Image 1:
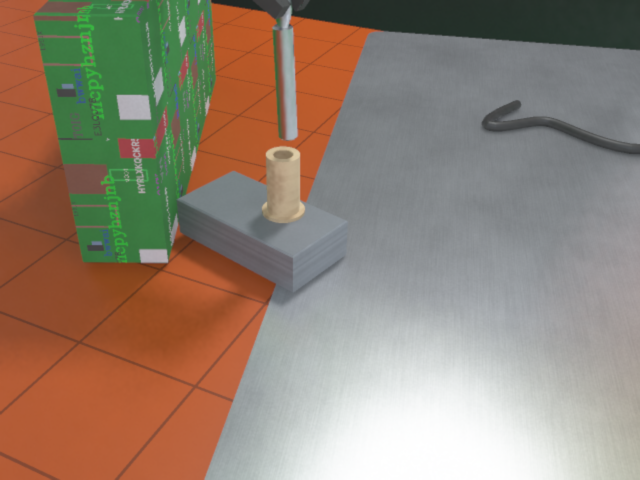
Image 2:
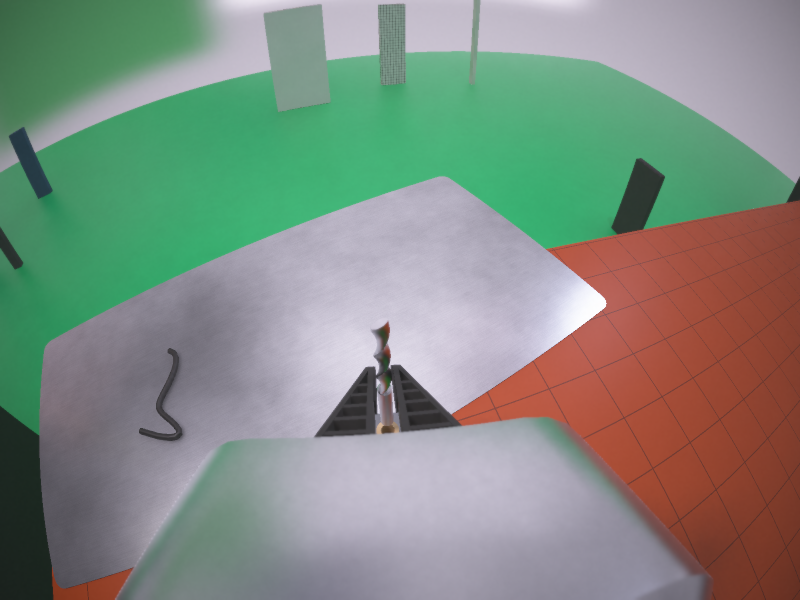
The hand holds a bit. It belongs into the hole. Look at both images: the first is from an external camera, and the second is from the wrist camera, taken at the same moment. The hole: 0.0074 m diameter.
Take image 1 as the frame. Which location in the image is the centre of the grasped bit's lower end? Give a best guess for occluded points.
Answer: (288, 137)
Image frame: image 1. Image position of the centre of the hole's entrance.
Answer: (283, 154)
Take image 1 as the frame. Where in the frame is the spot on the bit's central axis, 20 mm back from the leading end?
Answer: (285, 84)
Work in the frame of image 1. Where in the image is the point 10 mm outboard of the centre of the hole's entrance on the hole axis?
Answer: (282, 129)
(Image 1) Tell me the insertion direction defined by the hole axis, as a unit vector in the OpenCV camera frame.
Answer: [-0.02, 0.83, 0.56]
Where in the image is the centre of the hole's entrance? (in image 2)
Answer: (387, 430)
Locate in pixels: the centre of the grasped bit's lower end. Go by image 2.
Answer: (387, 420)
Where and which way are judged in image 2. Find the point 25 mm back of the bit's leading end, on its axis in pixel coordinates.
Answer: (385, 402)
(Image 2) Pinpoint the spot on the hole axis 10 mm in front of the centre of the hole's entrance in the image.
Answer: (387, 423)
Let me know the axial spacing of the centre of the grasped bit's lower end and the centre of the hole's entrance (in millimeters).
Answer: 7.5
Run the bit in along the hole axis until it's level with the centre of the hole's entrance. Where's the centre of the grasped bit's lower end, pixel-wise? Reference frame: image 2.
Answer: (387, 426)
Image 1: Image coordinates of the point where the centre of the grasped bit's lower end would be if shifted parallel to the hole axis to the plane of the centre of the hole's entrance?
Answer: (288, 156)
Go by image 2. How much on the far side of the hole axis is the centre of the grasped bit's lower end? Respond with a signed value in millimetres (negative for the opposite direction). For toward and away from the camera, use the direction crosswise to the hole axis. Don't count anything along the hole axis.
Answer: 2.5
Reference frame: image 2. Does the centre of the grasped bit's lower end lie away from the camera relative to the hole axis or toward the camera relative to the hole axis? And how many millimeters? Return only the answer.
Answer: 2.5 mm away
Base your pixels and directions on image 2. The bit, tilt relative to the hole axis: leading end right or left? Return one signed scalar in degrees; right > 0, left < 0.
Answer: 0
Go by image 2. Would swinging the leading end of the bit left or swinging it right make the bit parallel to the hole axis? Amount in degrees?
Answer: 0 degrees
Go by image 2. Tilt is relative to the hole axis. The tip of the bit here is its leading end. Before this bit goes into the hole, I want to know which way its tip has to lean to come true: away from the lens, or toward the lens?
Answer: Toward the lens
